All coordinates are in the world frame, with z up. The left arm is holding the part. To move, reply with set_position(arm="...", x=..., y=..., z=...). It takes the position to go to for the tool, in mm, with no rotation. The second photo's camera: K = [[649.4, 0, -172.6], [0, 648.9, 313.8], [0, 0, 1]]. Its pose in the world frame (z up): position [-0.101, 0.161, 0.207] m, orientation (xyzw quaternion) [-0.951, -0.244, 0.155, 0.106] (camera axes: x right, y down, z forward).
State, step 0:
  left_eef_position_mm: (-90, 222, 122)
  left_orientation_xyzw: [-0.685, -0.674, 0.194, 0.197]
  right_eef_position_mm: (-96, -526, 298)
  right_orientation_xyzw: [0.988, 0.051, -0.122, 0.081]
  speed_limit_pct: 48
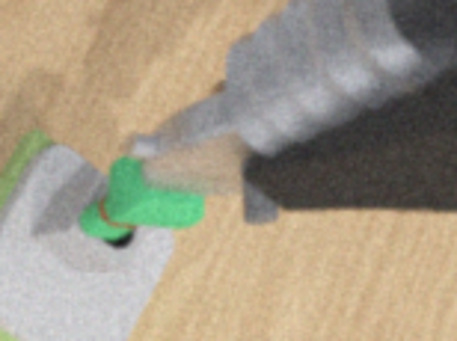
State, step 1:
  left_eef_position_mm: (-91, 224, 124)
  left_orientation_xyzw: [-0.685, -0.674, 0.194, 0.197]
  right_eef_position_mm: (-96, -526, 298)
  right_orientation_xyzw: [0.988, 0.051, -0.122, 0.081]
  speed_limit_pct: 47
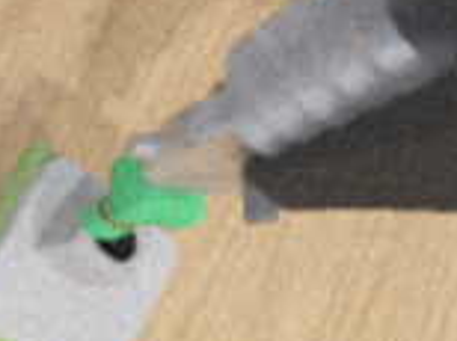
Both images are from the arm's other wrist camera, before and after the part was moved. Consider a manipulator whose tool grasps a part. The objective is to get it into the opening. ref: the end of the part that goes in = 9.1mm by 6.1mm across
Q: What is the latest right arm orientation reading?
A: [0.988, 0.051, -0.122, 0.081]
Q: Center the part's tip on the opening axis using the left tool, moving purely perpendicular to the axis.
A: set_position(arm="left", x=-87, y=224, z=121)
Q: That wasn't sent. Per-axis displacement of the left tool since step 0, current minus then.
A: (-1, 2, 2)
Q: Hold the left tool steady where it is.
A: set_position(arm="left", x=-91, y=224, z=124)
